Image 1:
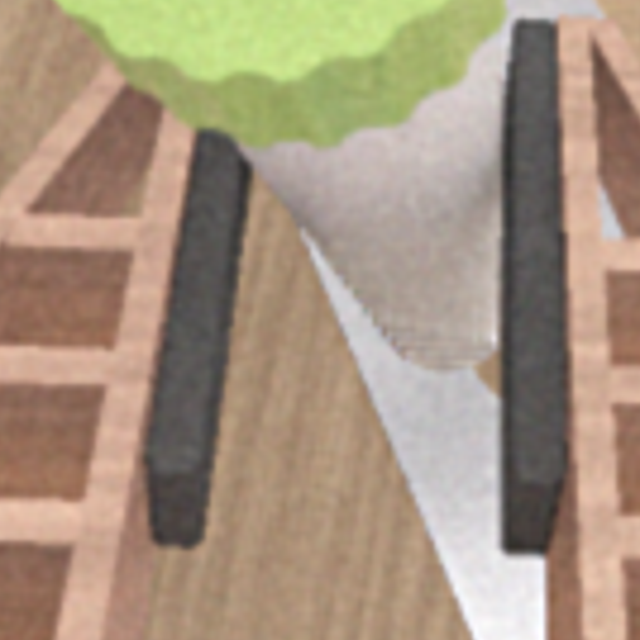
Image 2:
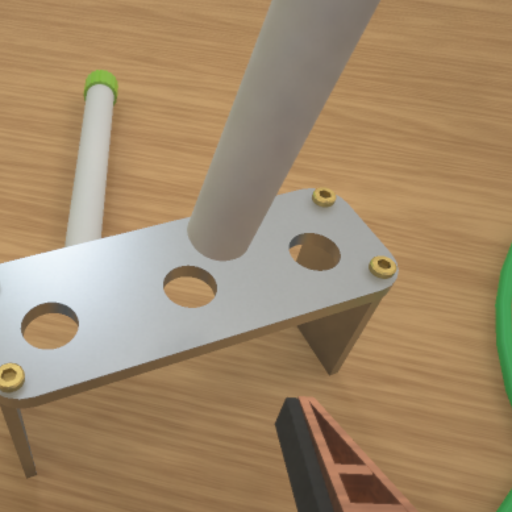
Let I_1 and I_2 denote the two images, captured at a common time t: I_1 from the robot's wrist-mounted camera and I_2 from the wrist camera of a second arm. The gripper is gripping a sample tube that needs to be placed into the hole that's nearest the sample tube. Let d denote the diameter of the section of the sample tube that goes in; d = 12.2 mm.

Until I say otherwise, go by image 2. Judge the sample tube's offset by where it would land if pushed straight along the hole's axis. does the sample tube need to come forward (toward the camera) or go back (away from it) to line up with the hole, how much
back, 7.8 mm

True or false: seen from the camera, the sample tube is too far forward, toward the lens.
True

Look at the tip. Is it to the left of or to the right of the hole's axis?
right

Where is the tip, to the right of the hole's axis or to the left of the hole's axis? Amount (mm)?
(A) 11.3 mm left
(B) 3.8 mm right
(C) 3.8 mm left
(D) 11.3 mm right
B

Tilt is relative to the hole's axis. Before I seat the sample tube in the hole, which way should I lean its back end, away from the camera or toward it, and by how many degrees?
Away from the camera, by 2 degrees.

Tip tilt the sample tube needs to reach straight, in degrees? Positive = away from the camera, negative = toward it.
-2°
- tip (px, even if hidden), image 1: (447,295)
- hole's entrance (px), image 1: (534,339)
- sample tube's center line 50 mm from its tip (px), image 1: (405,186)
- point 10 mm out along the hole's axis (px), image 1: (538,310)
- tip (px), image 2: (216,238)
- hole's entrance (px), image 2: (190,286)
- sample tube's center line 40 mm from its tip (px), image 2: (303,45)
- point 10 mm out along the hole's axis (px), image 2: (194,257)
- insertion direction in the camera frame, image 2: [-0.02, 0.62, 0.78]
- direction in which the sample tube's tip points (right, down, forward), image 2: [-0.17, 0.57, 0.80]
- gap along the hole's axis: 25.0 mm
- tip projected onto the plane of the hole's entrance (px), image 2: (201,315)
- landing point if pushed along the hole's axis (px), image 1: (448,371)

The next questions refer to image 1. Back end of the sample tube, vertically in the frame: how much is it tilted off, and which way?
9°, down

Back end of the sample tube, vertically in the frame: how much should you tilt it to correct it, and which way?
9°, up

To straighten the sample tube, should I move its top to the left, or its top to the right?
Top to the right

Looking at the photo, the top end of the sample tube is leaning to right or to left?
left
